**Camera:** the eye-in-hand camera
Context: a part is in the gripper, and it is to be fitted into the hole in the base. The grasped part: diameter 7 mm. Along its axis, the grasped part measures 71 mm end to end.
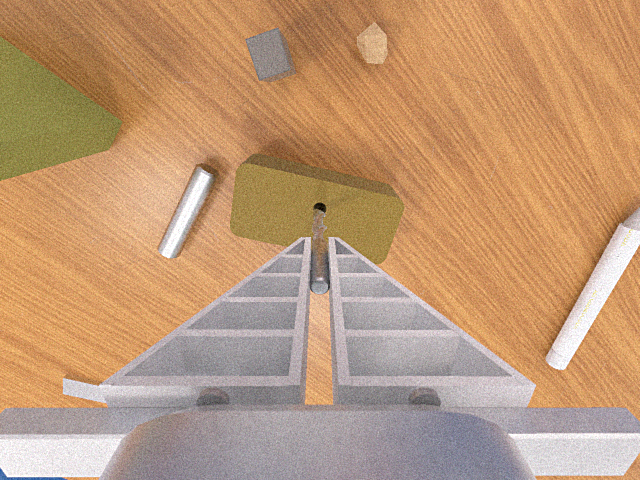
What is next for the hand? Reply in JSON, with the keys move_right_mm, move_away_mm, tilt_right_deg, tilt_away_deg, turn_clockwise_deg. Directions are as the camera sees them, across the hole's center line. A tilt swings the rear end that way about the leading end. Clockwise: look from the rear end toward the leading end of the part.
{"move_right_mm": 0.1, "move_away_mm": 0.0, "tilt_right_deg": 0, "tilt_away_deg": 0, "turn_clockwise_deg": 0}
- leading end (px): x=319, y=212
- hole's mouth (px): x=319, y=208
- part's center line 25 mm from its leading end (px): x=319, y=231
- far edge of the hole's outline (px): x=319, y=215
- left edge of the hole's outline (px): x=313, y=208
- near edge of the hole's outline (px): x=319, y=202
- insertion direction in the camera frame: [-0.01, -0.44, 0.90]
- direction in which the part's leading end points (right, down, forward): [-0.01, -0.44, 0.90]
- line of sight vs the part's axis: 20°
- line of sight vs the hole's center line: 20°
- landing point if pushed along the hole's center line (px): x=319, y=208
